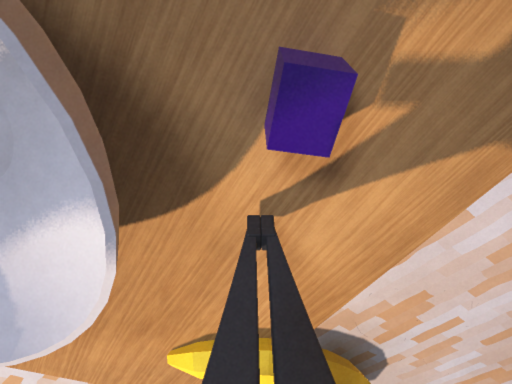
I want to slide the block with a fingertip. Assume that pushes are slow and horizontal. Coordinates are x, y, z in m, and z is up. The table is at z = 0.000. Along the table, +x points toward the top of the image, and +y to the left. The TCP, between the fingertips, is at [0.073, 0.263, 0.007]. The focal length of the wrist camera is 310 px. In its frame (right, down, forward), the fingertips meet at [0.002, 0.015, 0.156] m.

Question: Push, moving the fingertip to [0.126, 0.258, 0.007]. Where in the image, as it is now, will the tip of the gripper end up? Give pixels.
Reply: [274, 123]

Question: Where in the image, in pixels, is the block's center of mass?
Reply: [304, 102]

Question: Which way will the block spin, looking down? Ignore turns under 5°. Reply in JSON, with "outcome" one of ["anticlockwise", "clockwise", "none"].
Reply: {"outcome": "clockwise"}
